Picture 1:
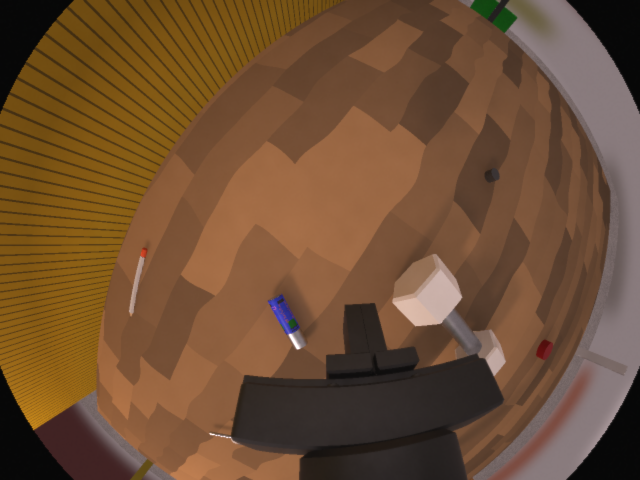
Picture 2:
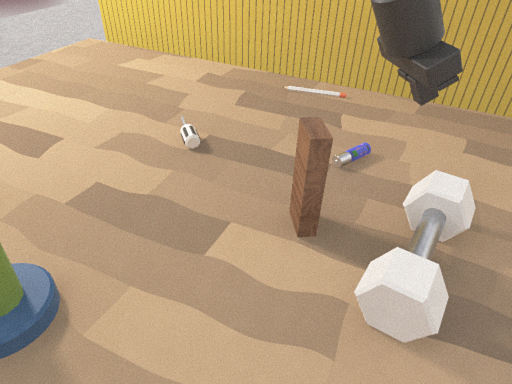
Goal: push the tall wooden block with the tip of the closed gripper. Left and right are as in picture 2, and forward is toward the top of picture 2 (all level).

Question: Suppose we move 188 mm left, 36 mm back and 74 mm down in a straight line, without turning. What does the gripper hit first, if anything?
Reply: The tall wooden block
